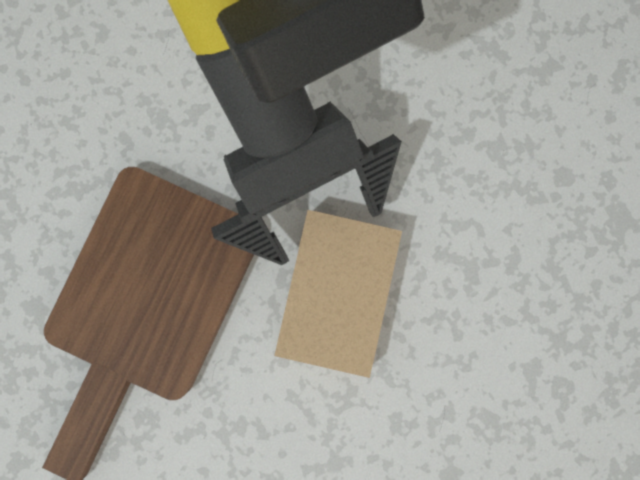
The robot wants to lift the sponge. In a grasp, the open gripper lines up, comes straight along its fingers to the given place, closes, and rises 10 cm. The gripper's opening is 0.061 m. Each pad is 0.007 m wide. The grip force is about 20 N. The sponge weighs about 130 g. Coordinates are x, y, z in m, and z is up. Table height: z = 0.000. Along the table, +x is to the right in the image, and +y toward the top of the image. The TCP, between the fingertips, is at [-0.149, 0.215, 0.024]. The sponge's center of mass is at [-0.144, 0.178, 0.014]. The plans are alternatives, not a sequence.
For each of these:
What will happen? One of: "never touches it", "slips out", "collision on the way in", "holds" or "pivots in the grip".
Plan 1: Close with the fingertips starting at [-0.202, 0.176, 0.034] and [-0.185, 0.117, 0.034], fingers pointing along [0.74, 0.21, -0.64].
never touches it
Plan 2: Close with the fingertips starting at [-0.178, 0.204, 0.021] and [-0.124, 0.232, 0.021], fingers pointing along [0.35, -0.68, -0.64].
slips out
